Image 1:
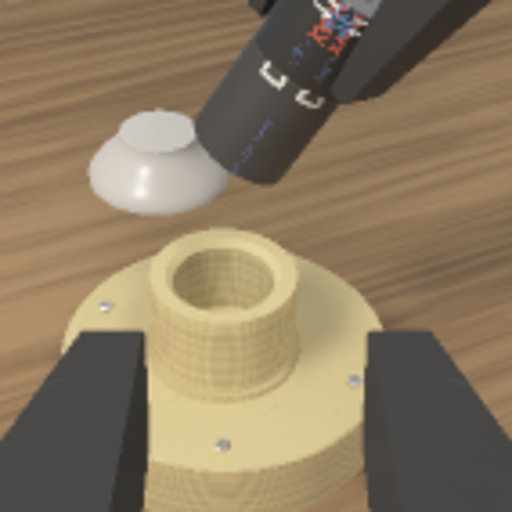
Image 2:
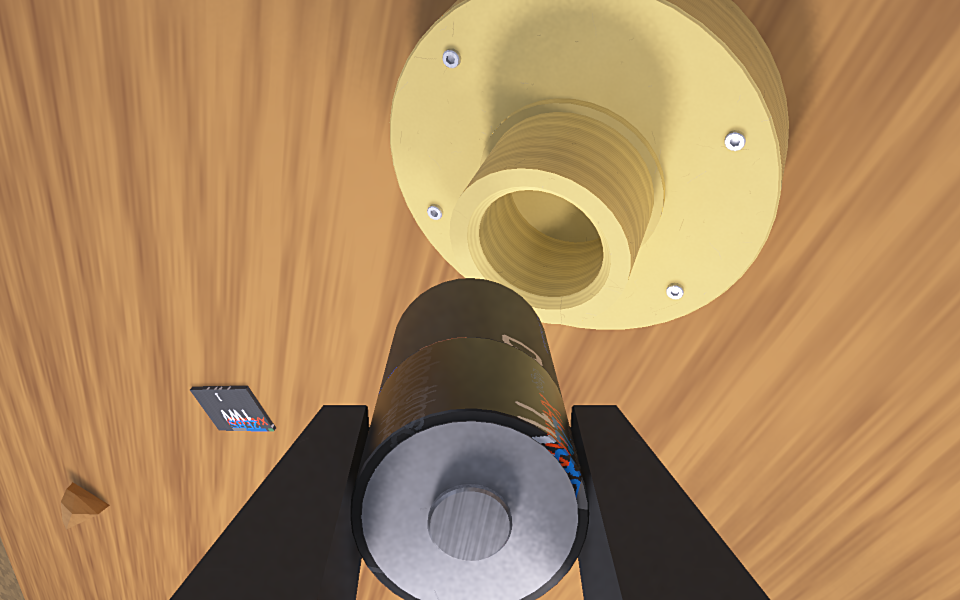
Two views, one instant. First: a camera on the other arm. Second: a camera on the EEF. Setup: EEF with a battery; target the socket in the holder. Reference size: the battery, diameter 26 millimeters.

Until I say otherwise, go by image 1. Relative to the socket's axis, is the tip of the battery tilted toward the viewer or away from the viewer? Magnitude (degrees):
toward, 1 deg
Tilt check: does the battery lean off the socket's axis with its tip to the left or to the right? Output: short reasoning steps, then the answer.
Tip at x=238, y=148
30 mm back along its center line: x=306, y=56
If it were straight, that would be at x=240, y=39
The difference has a component of 66.8 px to the right
At about 4.32 px/mm, that's 66.8 / 4.32 = 15.5 mm
Its rear end leans asin(15.5 / 30) = 31° that way, so its tip points to the left
=> left
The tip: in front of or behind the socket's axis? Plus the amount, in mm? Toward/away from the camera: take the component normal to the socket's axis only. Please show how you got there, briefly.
Image 1: tip at x=238, y=148, socket at x=223, y=273
Image 2: tip at x=469, y=351, socket at x=536, y=251
Let g be the gap along the axis, d the offset away from image 1's camera, and s the offset to the right in image 1
s ≈ 3.2 mm
In image 1 it looks 30.5 mm out along the axis: 0.77 g + 0.64 d = 30.5
In image 2 it looks -2.3 mm across the axis (right is positive): -0.93 d + 0.38 s = -2.3
Solving: g = 36.5 mm, d = 3.8 mm
=> behind, 3.8 mm
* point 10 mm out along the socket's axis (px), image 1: x=224, y=243
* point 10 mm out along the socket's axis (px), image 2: x=521, y=280
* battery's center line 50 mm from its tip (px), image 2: x=469, y=519
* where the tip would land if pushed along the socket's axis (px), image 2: x=534, y=231
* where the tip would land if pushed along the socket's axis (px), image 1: x=235, y=264
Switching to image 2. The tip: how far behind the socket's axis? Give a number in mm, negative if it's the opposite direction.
-4.3
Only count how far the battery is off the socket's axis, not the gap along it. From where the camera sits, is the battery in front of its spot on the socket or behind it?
in front
